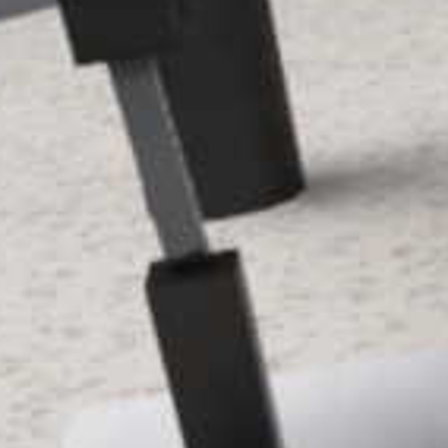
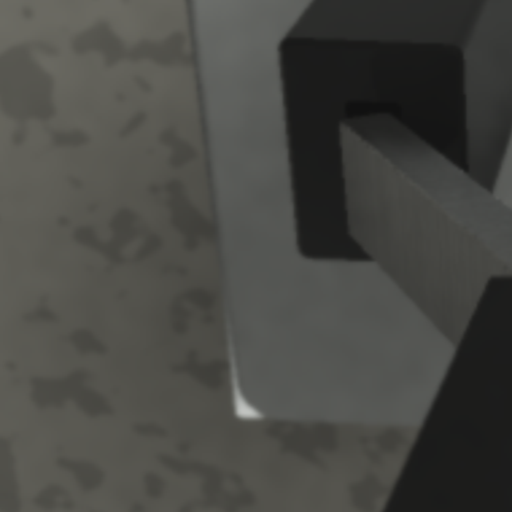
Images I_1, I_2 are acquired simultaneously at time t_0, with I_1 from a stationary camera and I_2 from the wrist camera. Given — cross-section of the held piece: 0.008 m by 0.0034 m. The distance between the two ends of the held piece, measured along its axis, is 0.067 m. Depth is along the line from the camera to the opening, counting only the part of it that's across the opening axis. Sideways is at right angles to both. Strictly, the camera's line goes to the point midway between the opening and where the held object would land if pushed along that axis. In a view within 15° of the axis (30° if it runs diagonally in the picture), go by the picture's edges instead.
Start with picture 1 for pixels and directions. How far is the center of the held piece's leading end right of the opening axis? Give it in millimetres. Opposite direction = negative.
-0.1
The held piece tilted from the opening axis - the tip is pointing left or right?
right
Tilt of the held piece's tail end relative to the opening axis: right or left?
left
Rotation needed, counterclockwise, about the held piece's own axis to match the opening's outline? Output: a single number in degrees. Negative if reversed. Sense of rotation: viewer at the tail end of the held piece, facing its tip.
0
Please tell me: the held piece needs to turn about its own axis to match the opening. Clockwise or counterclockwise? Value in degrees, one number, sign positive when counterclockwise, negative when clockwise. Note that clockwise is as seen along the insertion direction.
0
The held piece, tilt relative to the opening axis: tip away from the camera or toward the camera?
toward
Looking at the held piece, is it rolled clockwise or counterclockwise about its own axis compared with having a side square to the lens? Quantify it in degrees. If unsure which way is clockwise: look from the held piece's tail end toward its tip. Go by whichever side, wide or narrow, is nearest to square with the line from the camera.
Can't tell exactly from this view: probably between 14 degrees clockwise and 19 degrees counterclockwise. A closer look or another angle would help.
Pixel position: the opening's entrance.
[191, 266]
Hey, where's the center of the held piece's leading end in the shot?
[188, 255]
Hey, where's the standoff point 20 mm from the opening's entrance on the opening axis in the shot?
[167, 166]
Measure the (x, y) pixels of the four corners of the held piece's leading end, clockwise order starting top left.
[165, 260], [207, 247], [211, 249], [169, 262]
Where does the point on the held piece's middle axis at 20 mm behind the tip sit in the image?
[157, 153]
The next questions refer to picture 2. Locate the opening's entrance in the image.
[376, 158]
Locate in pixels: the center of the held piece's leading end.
[368, 173]
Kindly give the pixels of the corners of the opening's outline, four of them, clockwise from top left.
[344, 100], [401, 102], [407, 213], [353, 211]
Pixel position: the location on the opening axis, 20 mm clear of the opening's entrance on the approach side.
[291, 326]
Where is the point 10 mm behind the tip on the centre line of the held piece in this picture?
[420, 221]
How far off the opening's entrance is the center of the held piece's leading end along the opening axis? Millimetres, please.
2.3 mm
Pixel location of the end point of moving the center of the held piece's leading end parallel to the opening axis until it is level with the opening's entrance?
[376, 157]
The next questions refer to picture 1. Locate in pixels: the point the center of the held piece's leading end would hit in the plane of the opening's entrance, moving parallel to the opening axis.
[191, 266]
